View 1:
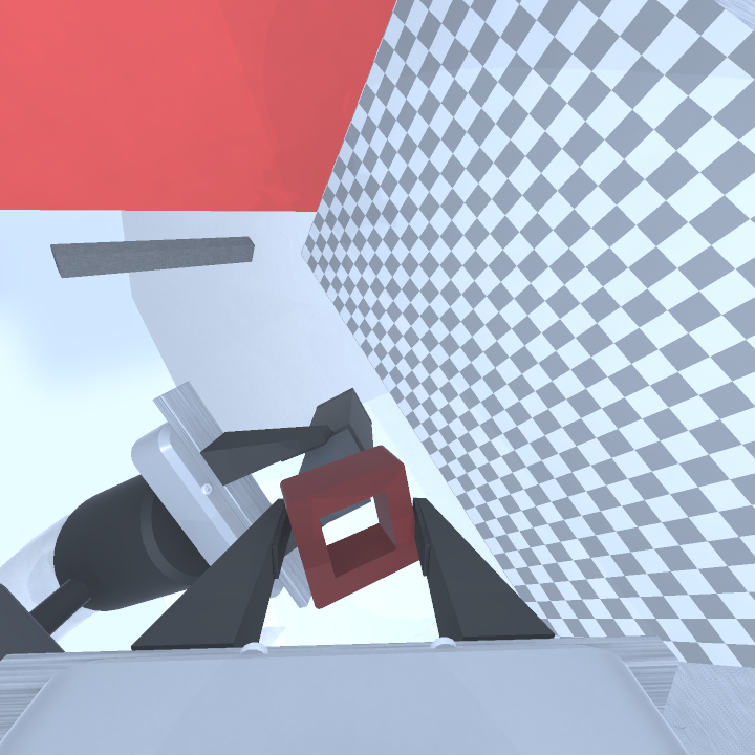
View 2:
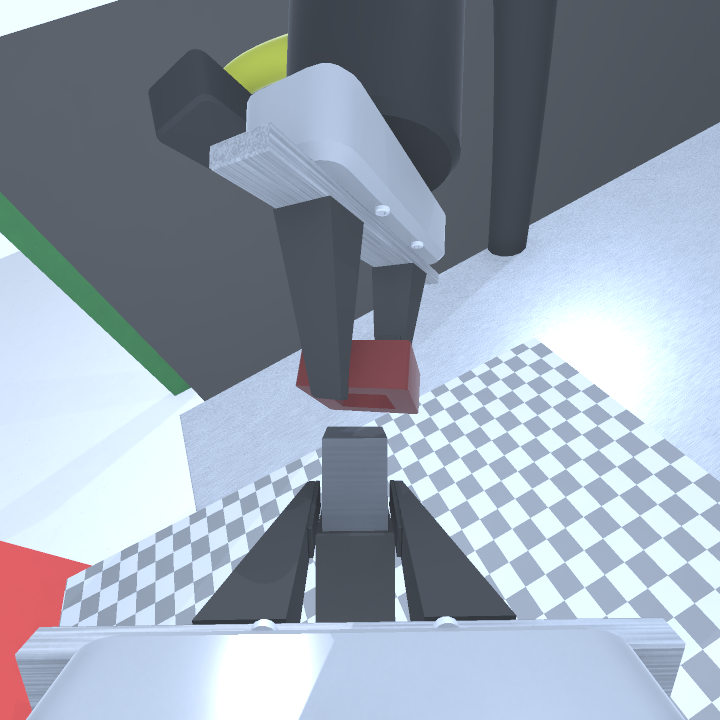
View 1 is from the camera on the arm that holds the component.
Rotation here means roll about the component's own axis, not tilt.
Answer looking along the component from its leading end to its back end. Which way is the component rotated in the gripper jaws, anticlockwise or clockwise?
clockwise

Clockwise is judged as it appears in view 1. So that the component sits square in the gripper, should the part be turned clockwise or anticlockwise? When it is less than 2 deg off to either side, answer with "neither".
clockwise
